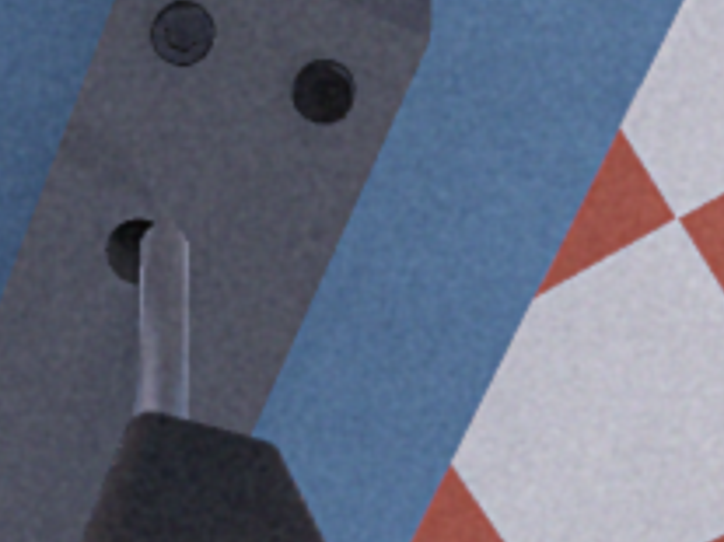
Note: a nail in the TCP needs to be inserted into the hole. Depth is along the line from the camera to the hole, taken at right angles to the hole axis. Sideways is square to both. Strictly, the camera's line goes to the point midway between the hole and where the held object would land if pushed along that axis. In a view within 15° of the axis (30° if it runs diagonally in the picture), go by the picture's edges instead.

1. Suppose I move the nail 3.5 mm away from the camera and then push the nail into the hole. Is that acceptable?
Not yet. Swing the nail's tail end 9° left and 3° toward the camera, pivoting on its tip. Then make that move, and push it straight in.

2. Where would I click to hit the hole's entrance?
[140, 252]

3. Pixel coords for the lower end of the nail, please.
[164, 216]

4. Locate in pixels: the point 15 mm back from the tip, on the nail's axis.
[162, 326]

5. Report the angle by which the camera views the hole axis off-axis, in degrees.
21

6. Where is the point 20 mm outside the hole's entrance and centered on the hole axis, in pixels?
[88, 369]

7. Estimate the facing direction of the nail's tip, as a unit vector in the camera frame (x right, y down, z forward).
[0.01, -0.48, 0.88]

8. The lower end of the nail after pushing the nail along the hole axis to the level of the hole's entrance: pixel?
[167, 209]

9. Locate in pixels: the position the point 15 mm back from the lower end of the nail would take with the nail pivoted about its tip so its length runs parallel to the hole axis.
[129, 298]
